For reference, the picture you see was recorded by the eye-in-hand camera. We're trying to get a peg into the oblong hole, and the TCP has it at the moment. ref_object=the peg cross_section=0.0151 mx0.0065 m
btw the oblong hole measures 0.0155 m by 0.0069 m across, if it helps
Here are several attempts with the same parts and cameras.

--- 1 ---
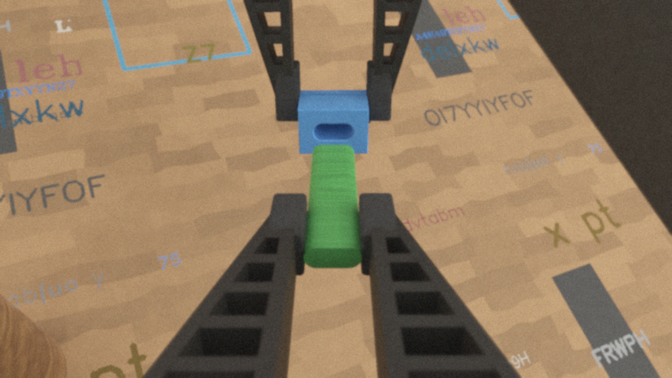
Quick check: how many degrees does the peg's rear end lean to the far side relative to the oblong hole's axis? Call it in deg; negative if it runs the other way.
0
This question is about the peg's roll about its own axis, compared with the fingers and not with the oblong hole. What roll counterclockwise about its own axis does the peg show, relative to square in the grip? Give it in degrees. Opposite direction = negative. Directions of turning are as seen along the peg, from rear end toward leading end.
0
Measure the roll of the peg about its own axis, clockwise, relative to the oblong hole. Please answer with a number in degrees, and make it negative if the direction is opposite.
0
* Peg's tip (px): (333, 152)
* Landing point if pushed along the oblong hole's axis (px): (333, 132)
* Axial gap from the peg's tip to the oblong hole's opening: 19.0 mm

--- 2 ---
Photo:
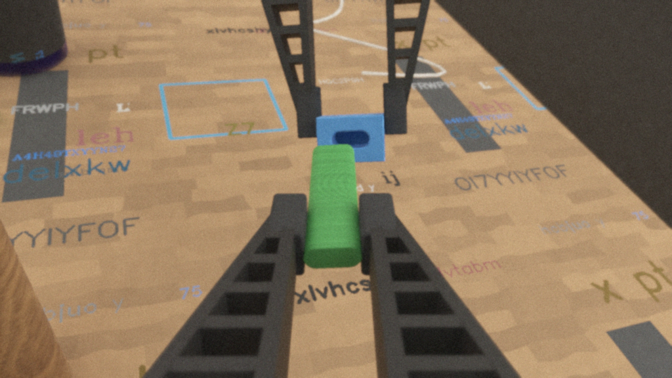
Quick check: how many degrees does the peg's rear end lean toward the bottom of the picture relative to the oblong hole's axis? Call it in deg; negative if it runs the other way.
19
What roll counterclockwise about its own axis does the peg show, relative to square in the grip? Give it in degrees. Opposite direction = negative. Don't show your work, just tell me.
3
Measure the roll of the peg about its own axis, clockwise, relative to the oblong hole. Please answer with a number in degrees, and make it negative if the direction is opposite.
1
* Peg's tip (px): (333, 152)
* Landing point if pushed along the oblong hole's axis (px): (339, 145)
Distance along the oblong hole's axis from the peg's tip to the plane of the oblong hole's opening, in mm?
Can't tell exactly from nearly end-on: roughly 7 to 30 mm. A look from the side would settle it.

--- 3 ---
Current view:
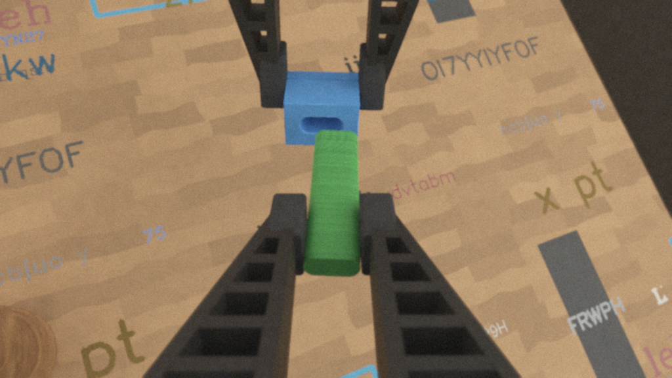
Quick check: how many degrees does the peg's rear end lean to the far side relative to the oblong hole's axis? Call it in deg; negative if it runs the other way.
-4
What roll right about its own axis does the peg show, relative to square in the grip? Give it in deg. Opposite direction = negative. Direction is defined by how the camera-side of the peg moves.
2
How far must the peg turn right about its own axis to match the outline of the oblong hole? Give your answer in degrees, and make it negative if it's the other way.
-1
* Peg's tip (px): (336, 138)
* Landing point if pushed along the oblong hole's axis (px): (336, 123)
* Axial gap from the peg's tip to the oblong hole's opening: 9.1 mm

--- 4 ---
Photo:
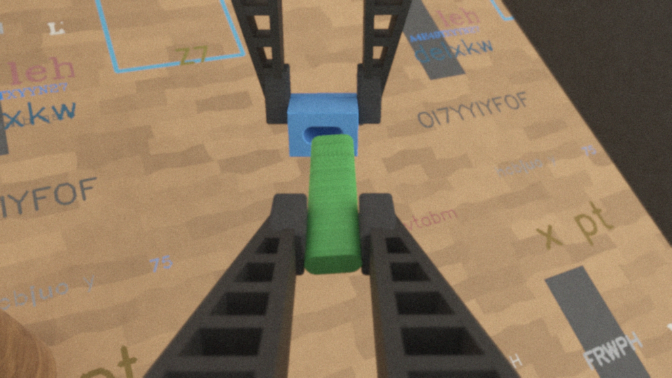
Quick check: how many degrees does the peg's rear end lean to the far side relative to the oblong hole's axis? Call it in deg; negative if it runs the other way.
6
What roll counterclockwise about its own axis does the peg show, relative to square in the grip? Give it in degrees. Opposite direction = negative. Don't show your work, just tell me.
4
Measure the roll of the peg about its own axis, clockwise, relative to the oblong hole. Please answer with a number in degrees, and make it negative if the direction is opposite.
-4
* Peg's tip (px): (332, 142)
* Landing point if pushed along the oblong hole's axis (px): (332, 123)
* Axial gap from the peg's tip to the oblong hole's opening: 18.7 mm

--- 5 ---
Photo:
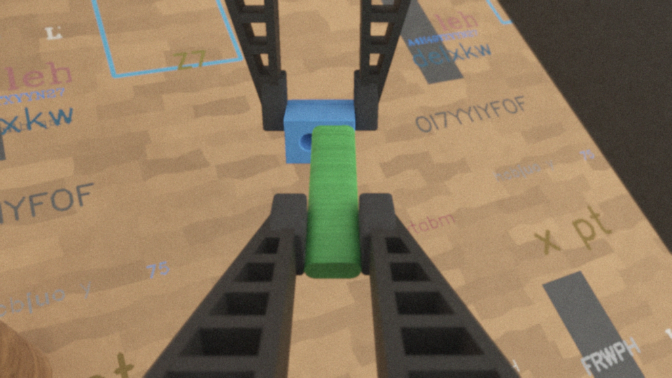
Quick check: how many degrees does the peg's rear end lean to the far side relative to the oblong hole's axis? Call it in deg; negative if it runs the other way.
11
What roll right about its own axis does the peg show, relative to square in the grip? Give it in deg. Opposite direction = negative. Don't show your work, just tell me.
0
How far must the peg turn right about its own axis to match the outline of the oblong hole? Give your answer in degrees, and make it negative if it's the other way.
0
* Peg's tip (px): (333, 132)
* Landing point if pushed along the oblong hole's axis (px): (333, 114)
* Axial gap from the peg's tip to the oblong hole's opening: 17.6 mm

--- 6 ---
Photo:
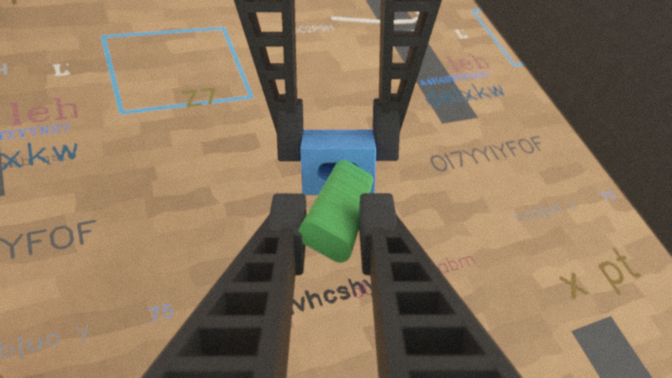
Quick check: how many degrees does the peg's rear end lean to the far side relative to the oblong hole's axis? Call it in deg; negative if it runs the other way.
-6
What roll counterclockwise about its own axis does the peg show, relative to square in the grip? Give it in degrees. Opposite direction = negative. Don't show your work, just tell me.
-29
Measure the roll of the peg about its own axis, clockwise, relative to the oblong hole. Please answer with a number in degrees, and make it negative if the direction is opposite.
29
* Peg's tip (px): (354, 174)
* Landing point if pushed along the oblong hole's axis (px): (353, 172)
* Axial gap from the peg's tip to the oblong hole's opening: 1.5 mm

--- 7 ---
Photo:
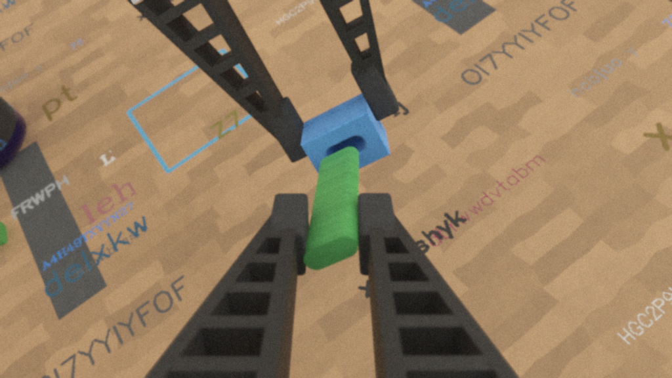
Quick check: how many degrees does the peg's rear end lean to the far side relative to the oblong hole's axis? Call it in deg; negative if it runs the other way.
-3
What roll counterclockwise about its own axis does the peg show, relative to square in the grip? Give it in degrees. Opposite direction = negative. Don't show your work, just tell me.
27
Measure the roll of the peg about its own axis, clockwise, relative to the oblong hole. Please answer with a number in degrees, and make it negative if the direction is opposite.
0
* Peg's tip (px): (339, 159)
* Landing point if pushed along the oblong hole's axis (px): (339, 156)
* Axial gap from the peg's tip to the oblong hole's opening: 3.3 mm

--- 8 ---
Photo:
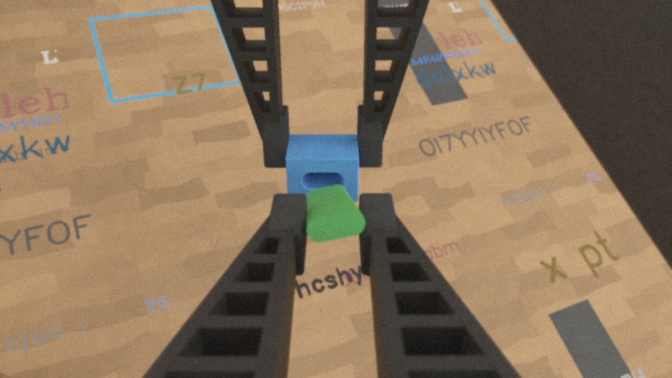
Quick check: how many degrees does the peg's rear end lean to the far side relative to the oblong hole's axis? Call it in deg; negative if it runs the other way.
-23
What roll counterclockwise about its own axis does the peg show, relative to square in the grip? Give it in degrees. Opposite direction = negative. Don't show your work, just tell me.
11
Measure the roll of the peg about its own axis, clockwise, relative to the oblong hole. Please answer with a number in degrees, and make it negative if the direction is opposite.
-11
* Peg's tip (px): (326, 195)
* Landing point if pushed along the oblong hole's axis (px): (326, 185)
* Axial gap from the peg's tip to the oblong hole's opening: 7.5 mm
